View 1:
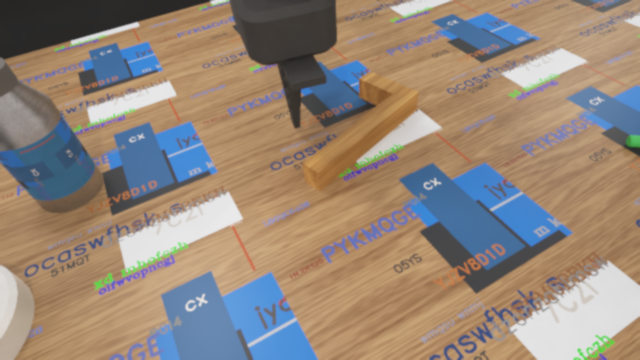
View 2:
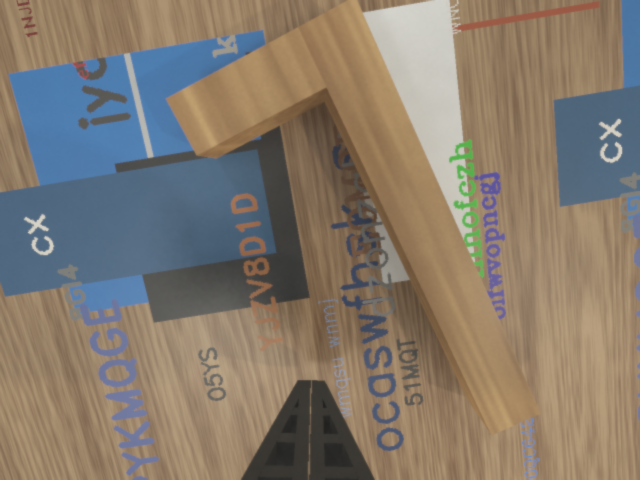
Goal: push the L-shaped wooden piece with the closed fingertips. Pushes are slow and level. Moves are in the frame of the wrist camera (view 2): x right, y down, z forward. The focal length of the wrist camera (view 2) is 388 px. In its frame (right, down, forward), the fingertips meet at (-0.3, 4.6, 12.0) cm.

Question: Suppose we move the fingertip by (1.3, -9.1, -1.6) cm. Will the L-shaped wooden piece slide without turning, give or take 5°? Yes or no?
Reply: No

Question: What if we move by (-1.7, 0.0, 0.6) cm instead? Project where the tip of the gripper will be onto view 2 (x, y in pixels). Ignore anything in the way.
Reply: (259, 380)

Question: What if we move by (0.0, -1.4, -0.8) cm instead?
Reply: (310, 348)
